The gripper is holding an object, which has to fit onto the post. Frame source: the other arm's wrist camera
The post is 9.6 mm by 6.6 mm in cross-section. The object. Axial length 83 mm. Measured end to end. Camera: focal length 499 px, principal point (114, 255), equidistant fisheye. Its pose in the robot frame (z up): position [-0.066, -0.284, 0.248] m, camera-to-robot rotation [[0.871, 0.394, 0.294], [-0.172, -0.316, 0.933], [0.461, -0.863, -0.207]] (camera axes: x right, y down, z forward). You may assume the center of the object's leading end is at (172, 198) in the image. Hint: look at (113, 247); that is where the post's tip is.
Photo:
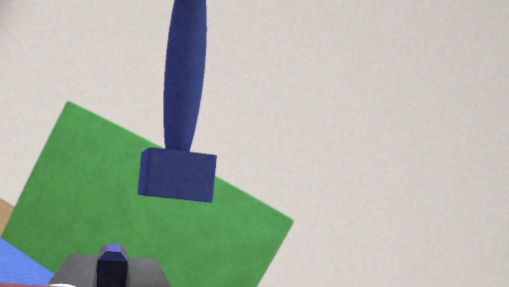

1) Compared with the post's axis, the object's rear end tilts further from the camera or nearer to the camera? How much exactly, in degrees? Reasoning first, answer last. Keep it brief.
If it were straight, the object would be seen about 81° from end-on
It's seen about 90° from end-on
Its rear end leans 90 - 81 = 9° further from the camera, so its leading end points nearer to the camera
Answer: 9° further
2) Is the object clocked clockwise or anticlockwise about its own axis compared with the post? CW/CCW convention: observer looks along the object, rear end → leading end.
anticlockwise
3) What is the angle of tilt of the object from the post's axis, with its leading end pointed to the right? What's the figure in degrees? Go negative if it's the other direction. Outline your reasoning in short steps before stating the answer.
Leading end at (172, 198)
30 mm back along its center line: (184, 68)
If it were straight, that would be at (182, 64)
The difference has a component of 3.0 px to the right
At about 4.49 px/mm, that's 3.0 / 4.49 = 0.7 mm
Its rear end leans asin(0.7 / 30) = 1° that way, so its leading end points to the left
Answer: -1
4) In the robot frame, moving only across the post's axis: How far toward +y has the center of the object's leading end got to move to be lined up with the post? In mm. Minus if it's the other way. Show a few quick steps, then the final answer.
Move to the right ≈ -12.5 mm, along [0.88, -0.24, 0.40]
Move further from the camera ≈ -0.7 mm, along [0.24, 0.97, 0.07]
y: -12.5 × -0.24 + -0.7 × 0.97 = 2.3 mm
Answer: 2.3
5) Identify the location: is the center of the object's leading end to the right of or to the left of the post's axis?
right
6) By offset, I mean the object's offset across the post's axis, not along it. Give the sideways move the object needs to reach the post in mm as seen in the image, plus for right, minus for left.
-12.5 mm
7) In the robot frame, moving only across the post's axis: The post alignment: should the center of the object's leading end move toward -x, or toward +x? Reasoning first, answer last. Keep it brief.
Move to the right ≈ -12.5 mm, along [0.88, -0.24, 0.40]
Move further from the camera ≈ -0.7 mm, along [0.24, 0.97, 0.07]
x: -12.5 × 0.88 + -0.7 × 0.24 = -11.2 mm
Answer: -x
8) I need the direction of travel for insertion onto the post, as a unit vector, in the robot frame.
[0.41, -0.03, -0.91]
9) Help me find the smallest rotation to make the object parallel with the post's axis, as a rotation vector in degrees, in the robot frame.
[7, -3, 3]
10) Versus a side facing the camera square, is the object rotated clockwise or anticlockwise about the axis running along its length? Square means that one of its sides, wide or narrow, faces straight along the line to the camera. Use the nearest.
anticlockwise
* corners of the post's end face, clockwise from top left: (106, 243), (120, 244), (120, 252), (105, 251)
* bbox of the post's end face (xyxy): [105, 243, 120, 252]
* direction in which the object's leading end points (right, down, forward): [-0.10, 0.99, 0.13]
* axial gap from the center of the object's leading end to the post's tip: 12.3 mm
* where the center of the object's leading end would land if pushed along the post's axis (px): (167, 251)
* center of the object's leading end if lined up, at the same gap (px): (116, 194)
